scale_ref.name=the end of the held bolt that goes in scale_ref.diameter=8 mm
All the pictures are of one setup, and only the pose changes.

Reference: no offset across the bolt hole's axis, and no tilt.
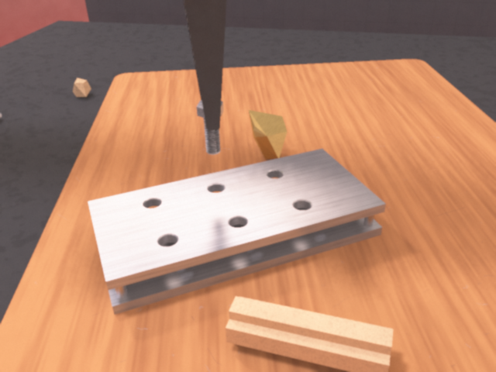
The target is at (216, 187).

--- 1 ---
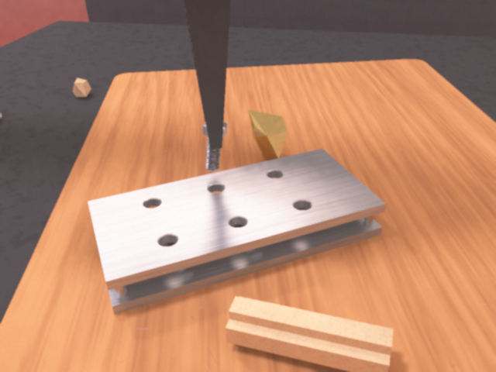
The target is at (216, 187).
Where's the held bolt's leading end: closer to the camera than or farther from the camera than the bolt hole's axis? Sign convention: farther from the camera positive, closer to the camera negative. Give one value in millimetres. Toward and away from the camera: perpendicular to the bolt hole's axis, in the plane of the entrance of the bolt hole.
13

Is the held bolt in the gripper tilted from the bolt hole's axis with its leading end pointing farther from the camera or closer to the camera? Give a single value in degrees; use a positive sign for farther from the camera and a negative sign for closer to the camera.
-3

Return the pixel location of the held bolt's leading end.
(212, 168)

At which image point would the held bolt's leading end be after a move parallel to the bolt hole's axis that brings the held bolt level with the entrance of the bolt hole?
(213, 176)

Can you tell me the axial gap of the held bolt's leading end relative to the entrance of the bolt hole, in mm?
5 mm

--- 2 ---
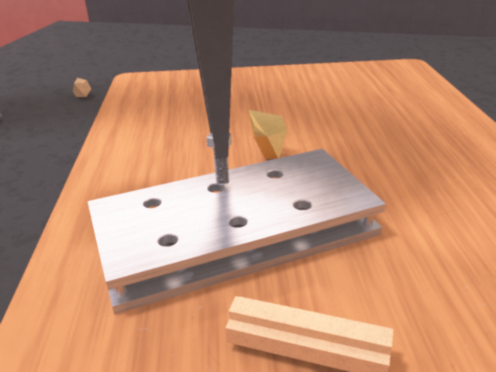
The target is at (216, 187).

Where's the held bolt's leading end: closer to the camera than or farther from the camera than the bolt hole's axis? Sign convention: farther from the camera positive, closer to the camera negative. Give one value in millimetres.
1

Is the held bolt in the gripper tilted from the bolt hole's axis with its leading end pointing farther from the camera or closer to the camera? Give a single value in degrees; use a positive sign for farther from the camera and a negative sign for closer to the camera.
-12

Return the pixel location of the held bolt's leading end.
(222, 182)

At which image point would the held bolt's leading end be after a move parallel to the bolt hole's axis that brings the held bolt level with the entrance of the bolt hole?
(222, 186)

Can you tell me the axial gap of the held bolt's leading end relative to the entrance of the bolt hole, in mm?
3 mm

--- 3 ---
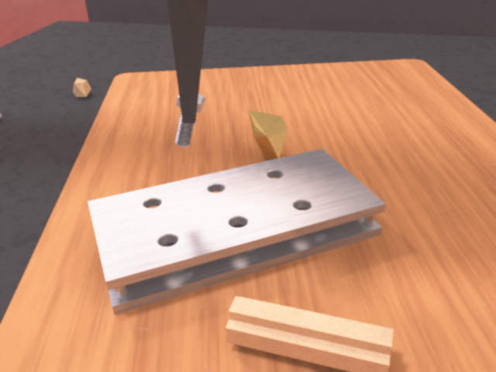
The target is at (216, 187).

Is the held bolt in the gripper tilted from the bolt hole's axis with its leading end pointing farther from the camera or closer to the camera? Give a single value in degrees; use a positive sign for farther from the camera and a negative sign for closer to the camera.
5

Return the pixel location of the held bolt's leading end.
(182, 143)

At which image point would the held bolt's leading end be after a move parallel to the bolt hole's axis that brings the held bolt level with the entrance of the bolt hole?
(187, 190)

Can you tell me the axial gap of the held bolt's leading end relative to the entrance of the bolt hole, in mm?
30 mm

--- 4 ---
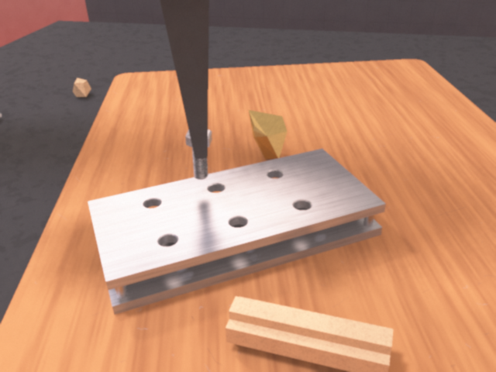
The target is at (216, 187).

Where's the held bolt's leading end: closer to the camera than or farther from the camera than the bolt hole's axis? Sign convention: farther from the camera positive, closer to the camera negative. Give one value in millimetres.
-1

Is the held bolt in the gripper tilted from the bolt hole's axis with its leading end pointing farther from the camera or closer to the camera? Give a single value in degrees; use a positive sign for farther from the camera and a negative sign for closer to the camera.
5

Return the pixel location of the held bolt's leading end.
(201, 176)

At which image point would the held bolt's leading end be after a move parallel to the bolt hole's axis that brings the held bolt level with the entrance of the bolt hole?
(202, 189)

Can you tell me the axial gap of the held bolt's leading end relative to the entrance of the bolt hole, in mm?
9 mm

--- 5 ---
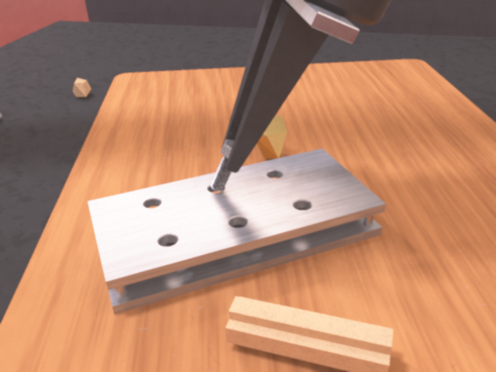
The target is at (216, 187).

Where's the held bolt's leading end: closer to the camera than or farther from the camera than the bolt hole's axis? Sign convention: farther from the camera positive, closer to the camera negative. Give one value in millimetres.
-2

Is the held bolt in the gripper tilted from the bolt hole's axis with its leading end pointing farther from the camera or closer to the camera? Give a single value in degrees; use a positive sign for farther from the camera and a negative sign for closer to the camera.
-1

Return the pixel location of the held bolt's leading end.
(216, 187)

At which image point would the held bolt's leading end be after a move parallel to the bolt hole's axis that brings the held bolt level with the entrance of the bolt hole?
(217, 190)

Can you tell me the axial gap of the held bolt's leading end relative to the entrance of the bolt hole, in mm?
2 mm

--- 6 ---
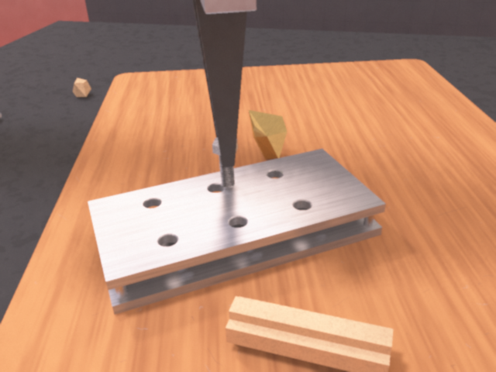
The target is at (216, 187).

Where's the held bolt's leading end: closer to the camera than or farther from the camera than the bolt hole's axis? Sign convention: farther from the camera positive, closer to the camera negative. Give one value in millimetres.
1

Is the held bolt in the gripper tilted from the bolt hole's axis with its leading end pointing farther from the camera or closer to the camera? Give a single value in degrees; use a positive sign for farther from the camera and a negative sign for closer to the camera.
0

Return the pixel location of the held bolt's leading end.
(228, 184)

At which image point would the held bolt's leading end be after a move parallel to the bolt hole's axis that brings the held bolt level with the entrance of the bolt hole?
(228, 186)

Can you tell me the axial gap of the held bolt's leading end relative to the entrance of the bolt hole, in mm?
1 mm
